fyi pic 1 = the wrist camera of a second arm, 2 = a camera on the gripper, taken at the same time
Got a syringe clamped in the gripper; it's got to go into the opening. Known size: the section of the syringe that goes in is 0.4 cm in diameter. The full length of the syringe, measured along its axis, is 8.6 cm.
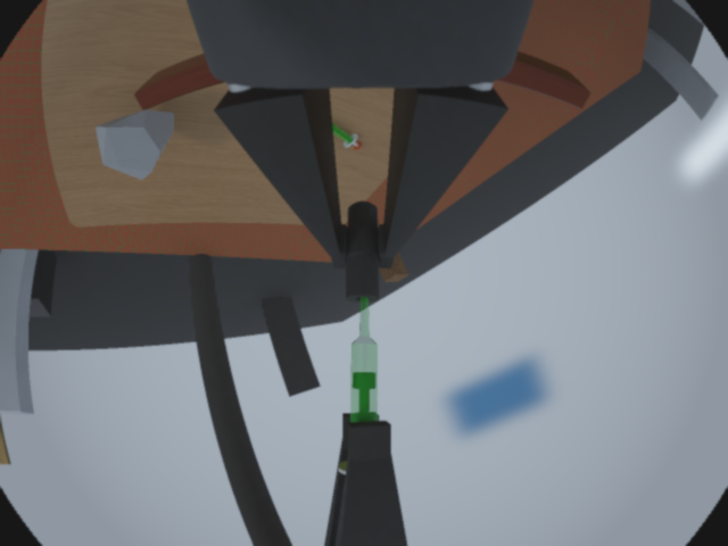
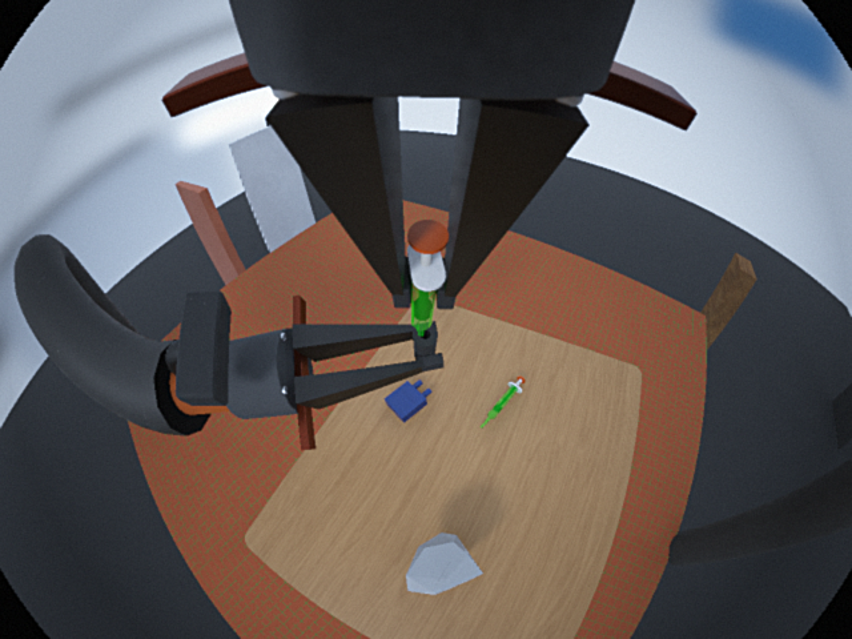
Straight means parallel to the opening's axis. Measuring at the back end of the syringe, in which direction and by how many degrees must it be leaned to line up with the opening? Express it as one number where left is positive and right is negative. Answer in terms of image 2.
+2°

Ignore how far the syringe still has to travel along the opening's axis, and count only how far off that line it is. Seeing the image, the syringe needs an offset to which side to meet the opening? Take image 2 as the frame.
The right

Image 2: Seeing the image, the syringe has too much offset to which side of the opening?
The left

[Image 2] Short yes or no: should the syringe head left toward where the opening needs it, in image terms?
No
